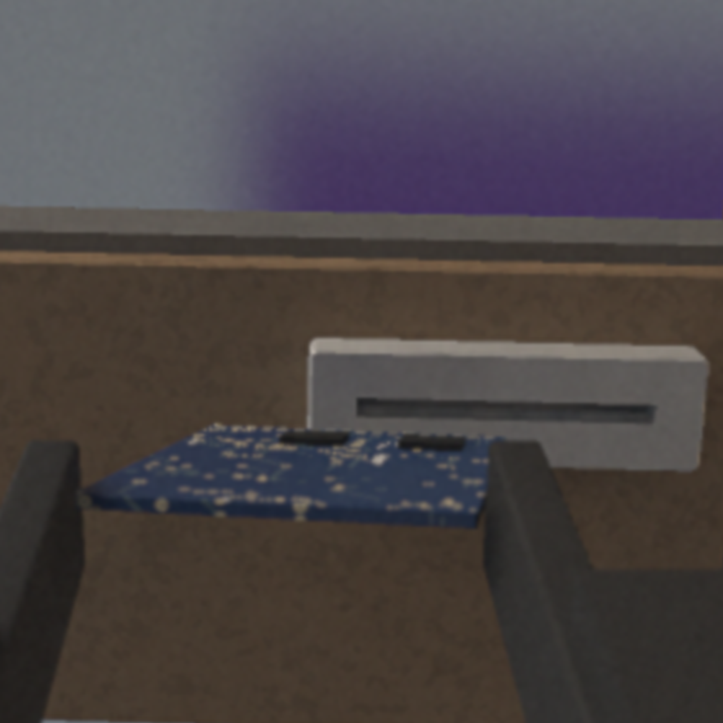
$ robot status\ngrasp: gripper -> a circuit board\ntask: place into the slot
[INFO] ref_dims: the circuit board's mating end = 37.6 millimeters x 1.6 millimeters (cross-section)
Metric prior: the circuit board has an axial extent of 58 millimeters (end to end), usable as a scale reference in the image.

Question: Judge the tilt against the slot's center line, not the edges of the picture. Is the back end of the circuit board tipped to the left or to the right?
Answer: left
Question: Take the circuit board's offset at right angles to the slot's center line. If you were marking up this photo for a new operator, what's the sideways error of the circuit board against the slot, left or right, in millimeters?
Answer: Left, 19 mm
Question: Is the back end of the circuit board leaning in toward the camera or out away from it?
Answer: toward
